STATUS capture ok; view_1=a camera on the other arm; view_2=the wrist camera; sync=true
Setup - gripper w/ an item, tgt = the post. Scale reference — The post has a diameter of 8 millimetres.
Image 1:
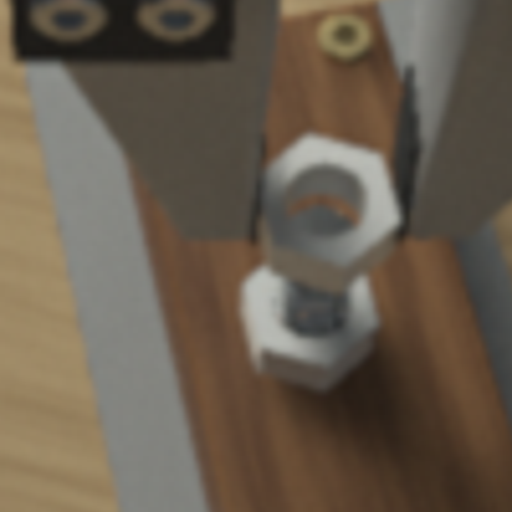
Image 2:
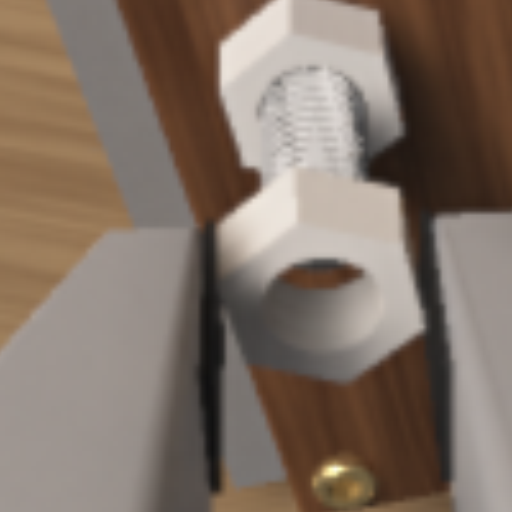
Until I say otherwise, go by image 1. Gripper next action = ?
It's lined up and straight, so guide it straight on.
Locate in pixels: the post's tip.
(321, 238)
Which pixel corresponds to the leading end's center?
(322, 231)
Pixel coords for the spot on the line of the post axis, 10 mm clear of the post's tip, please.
(328, 192)
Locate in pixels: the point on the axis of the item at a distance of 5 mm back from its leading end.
(325, 208)
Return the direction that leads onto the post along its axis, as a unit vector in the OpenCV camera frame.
[0.00, 0.55, 0.83]
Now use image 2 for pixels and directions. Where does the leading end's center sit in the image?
(319, 245)
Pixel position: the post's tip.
(318, 231)
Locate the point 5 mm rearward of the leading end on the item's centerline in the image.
(321, 289)
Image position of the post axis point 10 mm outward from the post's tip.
(323, 321)
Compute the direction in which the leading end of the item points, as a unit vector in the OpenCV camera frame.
[-0.08, -0.63, 0.77]
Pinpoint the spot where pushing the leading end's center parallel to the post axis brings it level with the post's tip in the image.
(319, 231)
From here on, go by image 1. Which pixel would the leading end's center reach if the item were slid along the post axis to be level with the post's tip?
(321, 238)
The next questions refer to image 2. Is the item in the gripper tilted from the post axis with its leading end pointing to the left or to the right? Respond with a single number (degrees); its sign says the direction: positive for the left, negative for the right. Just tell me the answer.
0
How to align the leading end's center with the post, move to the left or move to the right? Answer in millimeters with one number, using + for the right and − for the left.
0.0
